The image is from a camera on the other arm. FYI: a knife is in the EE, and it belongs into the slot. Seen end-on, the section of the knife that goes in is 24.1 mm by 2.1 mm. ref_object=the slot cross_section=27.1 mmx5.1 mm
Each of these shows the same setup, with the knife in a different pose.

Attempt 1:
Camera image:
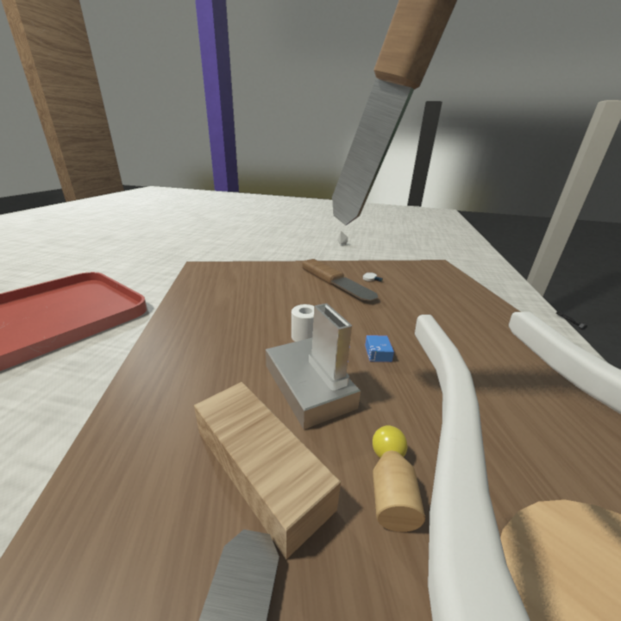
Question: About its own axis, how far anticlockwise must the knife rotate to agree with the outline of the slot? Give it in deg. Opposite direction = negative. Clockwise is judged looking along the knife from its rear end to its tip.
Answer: -4

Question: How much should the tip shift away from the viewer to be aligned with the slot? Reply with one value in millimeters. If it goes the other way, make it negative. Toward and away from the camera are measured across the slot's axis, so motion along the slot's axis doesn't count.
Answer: 0.0

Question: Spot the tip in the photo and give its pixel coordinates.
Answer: x=339, y=220

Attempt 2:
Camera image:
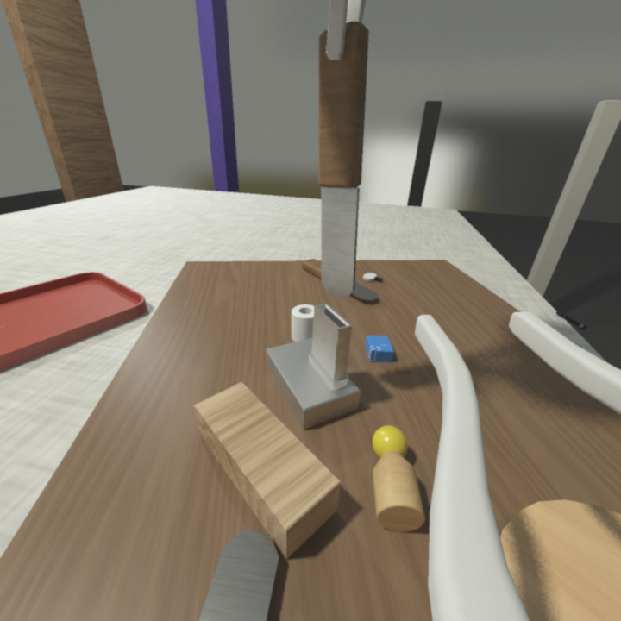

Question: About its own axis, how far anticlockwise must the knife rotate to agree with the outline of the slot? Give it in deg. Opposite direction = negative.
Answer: -21

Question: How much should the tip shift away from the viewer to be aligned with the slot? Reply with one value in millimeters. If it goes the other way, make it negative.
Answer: -1.5

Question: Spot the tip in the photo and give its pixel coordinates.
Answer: x=337, y=297

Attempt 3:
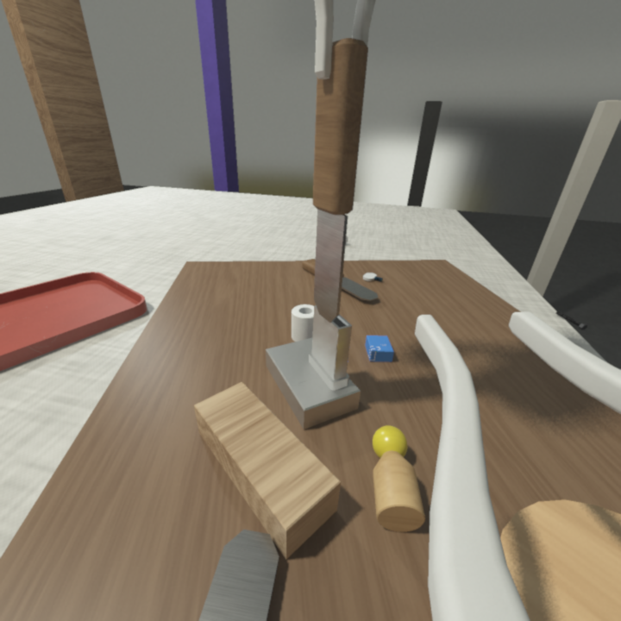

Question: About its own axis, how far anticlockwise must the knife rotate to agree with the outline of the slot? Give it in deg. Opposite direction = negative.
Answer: -5

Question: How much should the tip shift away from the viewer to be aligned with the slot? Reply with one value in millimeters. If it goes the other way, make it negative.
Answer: 8.2

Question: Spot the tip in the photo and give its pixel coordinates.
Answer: x=325, y=318

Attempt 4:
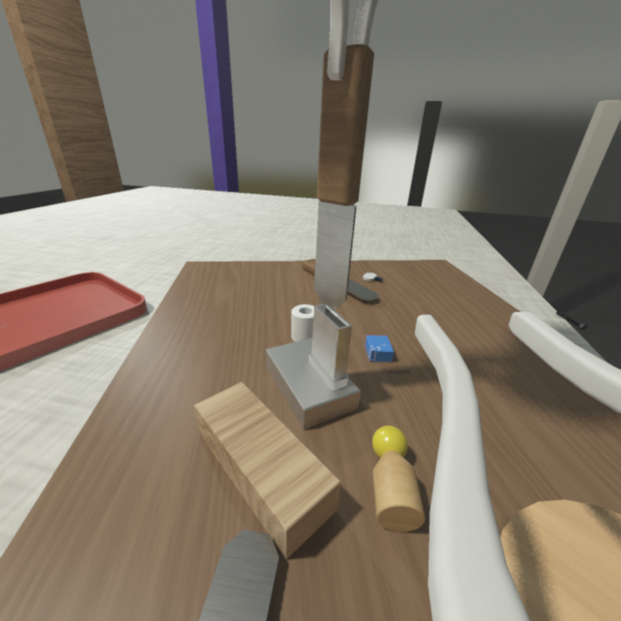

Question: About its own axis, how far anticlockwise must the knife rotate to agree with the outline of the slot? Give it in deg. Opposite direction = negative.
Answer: -24

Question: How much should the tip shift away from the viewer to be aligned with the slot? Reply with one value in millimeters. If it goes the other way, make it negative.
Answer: -5.8

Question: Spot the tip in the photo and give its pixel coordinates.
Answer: x=329, y=305

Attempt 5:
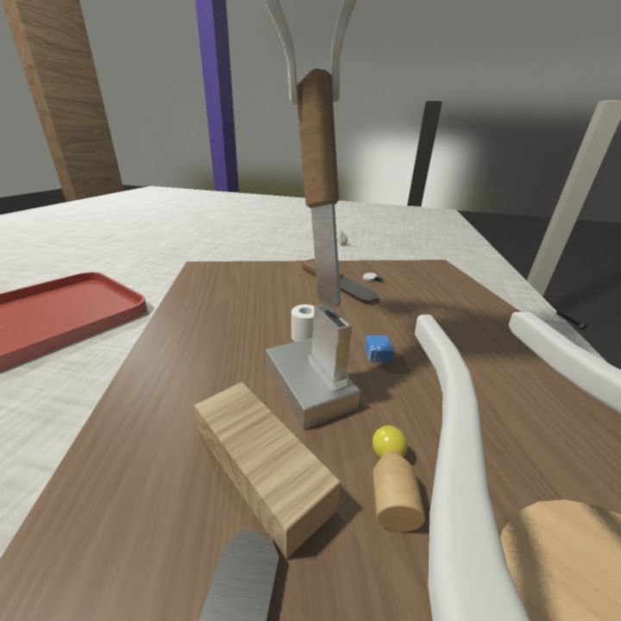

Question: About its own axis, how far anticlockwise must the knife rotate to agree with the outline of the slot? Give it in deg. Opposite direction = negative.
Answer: -3

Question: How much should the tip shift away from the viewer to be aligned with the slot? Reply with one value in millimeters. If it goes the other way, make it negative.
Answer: -2.6

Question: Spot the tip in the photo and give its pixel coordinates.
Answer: x=329, y=310

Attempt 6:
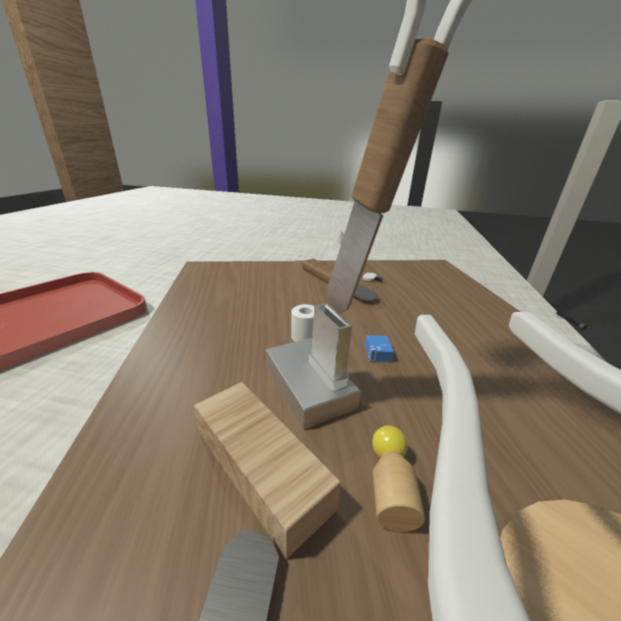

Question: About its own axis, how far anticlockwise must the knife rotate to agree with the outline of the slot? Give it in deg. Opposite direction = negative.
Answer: 1

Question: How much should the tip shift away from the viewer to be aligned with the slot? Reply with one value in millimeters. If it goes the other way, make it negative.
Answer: 2.1

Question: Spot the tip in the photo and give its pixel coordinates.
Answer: x=334, y=308

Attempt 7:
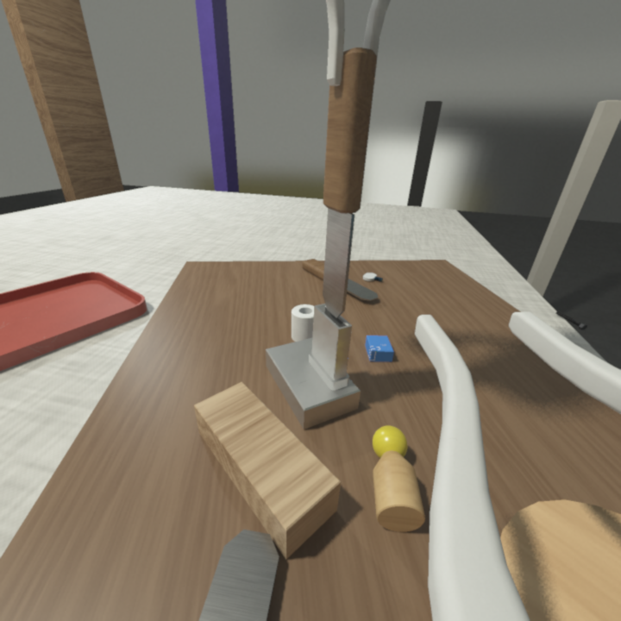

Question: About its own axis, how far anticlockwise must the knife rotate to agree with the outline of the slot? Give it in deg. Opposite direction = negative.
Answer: 0

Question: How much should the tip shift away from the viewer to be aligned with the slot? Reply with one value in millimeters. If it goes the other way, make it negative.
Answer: 0.0

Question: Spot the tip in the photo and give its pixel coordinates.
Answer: x=332, y=313

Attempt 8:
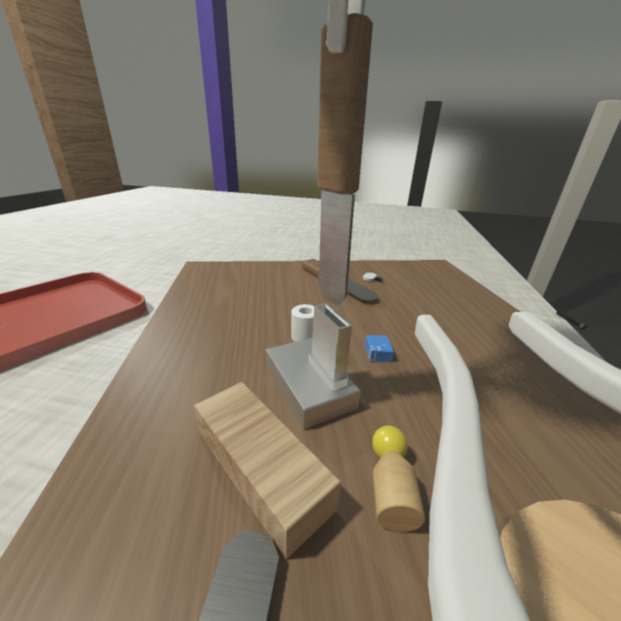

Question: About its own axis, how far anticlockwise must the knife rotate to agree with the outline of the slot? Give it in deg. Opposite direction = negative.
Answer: -10

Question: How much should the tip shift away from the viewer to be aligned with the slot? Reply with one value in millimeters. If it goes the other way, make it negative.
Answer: 2.4

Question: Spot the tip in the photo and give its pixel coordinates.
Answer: x=331, y=301
